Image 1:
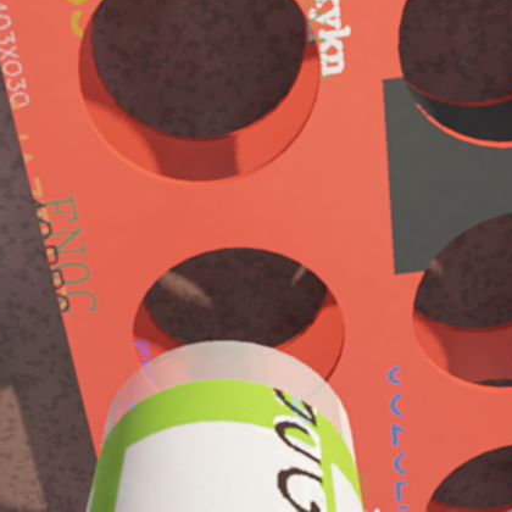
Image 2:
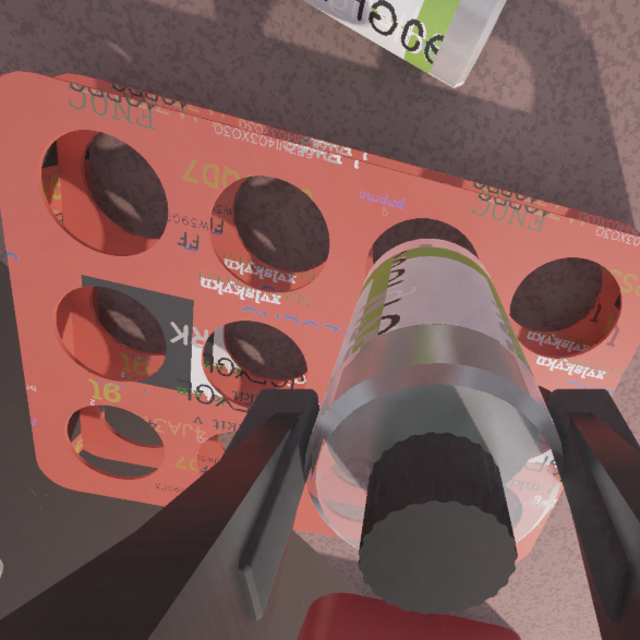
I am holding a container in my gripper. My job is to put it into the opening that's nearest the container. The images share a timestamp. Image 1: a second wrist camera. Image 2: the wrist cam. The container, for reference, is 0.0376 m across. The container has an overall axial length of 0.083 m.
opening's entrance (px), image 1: [238, 339]
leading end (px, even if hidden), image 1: [227, 433]
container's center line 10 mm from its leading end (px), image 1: [225, 481]
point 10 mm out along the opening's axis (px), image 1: [240, 374]
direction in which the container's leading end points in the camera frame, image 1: [0.06, -0.39, 0.92]
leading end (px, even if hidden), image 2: [428, 301]
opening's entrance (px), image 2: [422, 275]
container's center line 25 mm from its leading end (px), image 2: [429, 340]
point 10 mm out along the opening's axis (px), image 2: [422, 286]
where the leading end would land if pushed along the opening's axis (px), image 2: [429, 269]
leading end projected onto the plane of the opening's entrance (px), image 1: [223, 333]

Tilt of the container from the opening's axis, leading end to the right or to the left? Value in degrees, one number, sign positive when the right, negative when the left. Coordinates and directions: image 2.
-1

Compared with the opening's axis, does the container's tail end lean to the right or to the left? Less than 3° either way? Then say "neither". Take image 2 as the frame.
neither

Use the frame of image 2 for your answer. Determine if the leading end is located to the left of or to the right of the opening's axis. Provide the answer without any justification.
right

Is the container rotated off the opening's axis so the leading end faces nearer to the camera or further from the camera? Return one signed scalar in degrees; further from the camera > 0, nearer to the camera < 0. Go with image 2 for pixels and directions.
3

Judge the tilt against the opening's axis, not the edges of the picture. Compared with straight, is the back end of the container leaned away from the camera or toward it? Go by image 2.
Toward the camera

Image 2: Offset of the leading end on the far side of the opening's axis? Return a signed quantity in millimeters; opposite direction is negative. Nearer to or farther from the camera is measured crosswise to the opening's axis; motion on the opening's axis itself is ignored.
-2

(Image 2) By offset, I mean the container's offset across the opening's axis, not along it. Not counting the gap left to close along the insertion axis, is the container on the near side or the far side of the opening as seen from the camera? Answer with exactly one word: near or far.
near
